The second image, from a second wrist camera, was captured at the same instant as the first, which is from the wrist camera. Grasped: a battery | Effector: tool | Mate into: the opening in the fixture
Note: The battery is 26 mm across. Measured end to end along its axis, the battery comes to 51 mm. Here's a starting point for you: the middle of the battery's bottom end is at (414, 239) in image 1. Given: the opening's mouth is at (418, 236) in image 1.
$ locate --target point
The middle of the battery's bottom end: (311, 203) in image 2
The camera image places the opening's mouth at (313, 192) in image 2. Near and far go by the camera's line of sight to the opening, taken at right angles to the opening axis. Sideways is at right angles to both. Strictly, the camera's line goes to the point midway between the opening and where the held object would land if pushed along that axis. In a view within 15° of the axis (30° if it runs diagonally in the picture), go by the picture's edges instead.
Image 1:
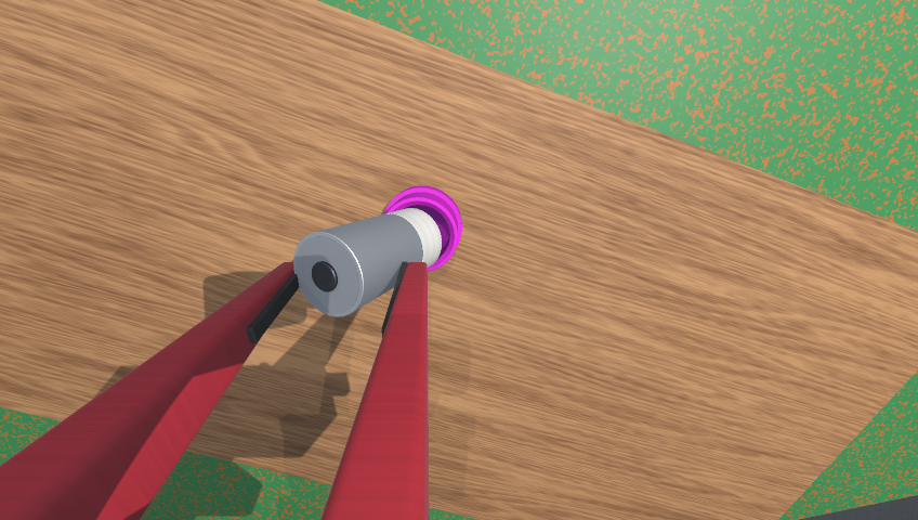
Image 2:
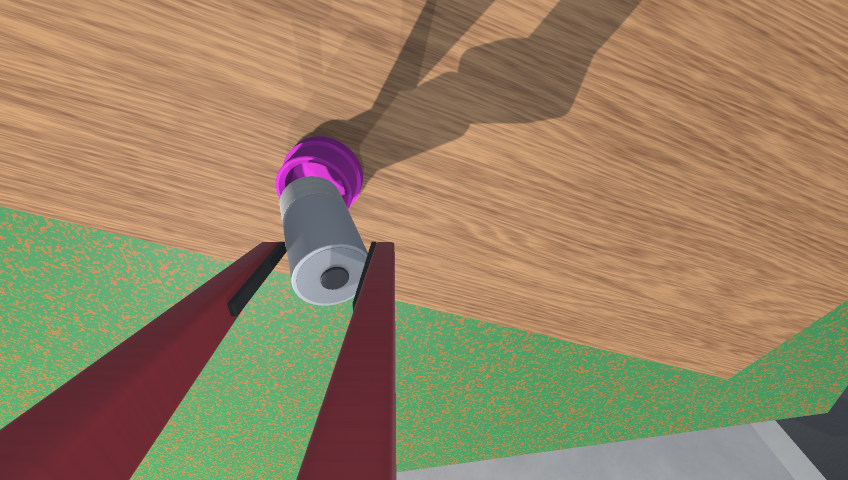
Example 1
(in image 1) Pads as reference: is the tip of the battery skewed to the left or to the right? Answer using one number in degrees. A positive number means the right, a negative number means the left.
23
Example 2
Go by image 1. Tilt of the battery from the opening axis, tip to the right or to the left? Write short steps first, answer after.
Tip at (414, 239)
50 mm back along its center line: (326, 276)
If it were straight, that would be at (392, 289)
The difference has a component of 68.8 px to the left
At about 3.59 px/mm, that's 68.8 / 3.59 = 19.2 mm
Its back end leans asin(19.2 / 50) = 23° that way, so its tip points to the right
So: right
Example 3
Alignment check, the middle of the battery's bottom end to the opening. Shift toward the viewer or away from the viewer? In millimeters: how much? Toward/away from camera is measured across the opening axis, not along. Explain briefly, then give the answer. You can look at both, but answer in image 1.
Image 1: tip at (414, 239), opening at (418, 236)
Image 2: tip at (311, 203), opening at (313, 192)
Let g be the gap along the axis, d the offset away from image 1's camera, and s the offset to the right in image 1
s ≈ -1.5 mm
In image 1 it looks 1.8 mm out along the axis: 0.3 g + 0.96 d + 0.02 s = 1.8
In image 2 it looks 4.4 mm out along the axis: 0.53 g - 0.82 d + 0.2 s = 4.4
Solving: g = 8.0 mm, d = -0.6 mm
So: away, 0.6 mm
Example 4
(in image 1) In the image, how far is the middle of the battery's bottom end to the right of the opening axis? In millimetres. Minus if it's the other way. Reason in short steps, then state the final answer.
Tip at (414, 239), opening at (418, 236)
Gap along the axis ≈ 8.0 mm
Pushed straight in, it lands at (416, 234)
Its miss has a component of 3.5 px to the left
Scale that way ≈ 2.31 px/mm
Offset = 3.5 / 2.31 = 1.5 mm
So: -1.5
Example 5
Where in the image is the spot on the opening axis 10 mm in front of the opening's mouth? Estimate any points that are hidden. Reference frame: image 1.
(416, 243)
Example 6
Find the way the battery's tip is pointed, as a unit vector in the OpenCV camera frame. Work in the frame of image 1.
[0.40, -0.26, 0.88]
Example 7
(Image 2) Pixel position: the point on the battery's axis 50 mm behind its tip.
(334, 277)
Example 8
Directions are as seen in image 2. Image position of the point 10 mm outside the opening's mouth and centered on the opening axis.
(307, 203)
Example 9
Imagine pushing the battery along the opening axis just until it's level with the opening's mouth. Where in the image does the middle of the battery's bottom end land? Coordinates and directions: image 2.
(316, 194)
